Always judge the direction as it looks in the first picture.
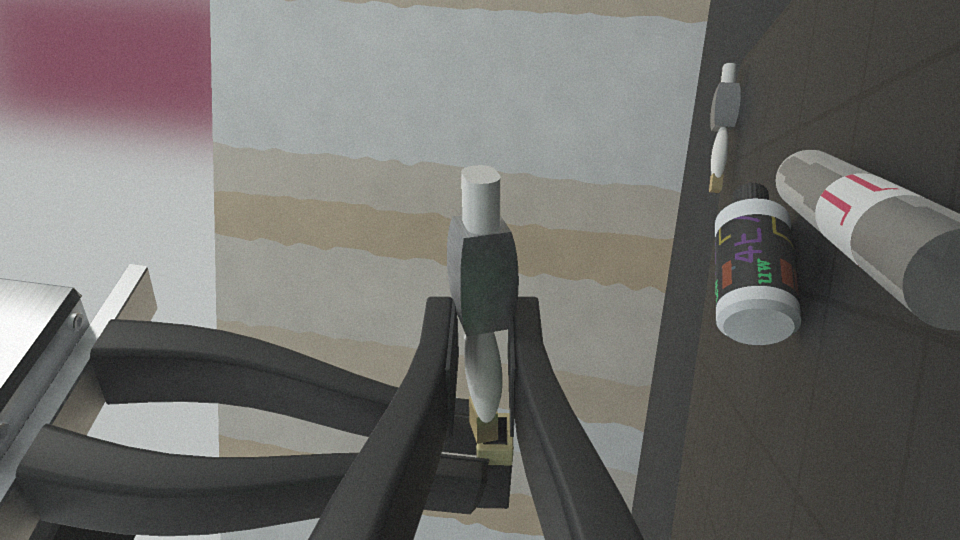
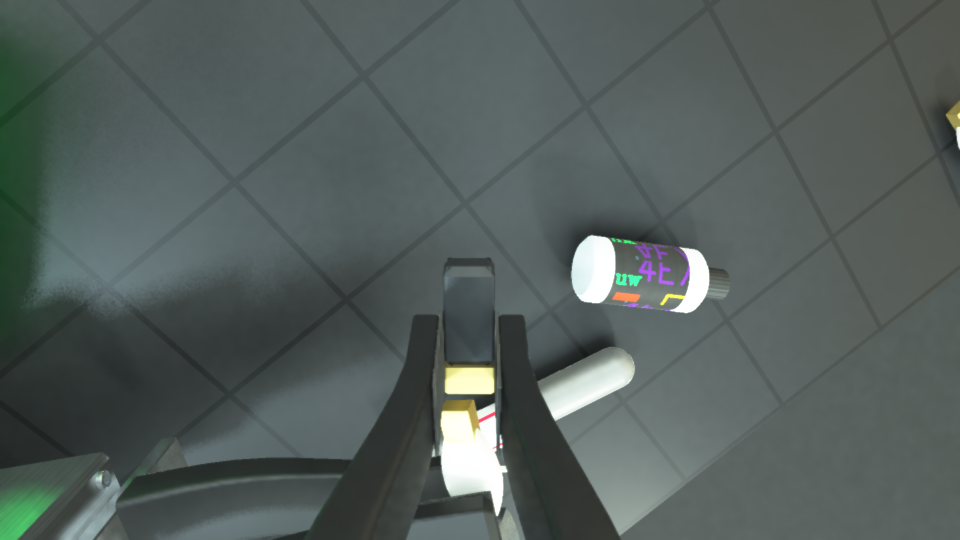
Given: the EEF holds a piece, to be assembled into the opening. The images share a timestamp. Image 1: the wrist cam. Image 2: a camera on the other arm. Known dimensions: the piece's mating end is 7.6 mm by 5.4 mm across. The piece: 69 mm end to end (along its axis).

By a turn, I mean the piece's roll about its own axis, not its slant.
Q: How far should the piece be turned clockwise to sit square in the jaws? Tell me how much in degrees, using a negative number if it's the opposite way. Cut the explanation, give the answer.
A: 15.9
